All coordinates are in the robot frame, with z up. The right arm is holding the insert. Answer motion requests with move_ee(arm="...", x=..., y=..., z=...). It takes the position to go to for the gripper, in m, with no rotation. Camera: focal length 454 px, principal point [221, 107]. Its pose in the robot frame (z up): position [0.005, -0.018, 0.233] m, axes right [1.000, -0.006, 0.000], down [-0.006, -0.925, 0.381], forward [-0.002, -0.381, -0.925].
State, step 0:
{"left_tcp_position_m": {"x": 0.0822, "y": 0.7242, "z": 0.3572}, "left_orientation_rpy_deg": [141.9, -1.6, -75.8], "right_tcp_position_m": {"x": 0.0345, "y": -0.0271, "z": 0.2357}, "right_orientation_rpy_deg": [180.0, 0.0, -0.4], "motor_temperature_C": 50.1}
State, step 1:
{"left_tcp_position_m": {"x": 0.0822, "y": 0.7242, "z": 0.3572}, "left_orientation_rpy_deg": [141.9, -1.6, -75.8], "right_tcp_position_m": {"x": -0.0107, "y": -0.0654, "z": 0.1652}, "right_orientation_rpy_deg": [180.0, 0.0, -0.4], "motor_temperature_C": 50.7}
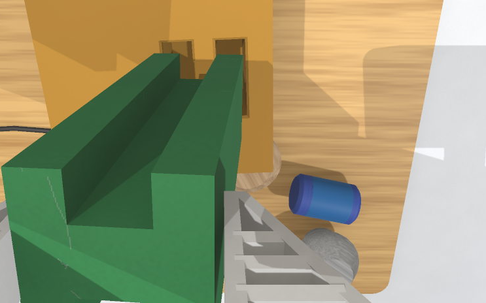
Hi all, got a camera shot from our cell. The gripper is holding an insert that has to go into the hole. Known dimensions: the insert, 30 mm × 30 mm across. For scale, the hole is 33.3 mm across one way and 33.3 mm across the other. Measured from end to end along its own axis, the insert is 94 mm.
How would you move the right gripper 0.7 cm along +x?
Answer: move_ee(arm="right", x=-0.0037, y=-0.0654, z=0.1652)
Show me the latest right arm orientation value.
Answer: [180.0, 0.0, -0.4]
